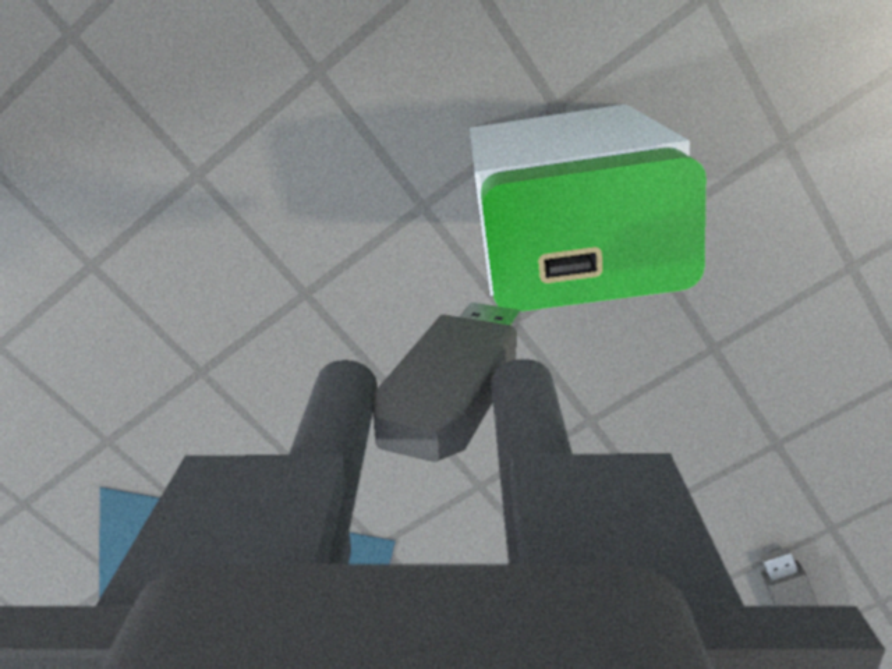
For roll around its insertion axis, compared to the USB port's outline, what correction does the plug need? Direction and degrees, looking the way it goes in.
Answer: Counterclockwise 8°

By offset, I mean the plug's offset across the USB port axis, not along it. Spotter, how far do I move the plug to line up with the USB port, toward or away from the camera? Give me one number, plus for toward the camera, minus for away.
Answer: +1 mm

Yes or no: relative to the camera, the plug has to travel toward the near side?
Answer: Yes

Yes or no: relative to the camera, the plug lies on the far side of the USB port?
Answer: Yes

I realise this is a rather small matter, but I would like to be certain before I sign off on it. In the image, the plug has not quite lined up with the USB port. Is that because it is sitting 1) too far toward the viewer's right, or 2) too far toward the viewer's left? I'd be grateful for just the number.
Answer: 2

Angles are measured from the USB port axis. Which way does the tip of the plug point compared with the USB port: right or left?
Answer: Right

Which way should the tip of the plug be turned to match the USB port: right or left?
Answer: Left

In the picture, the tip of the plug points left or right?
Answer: right
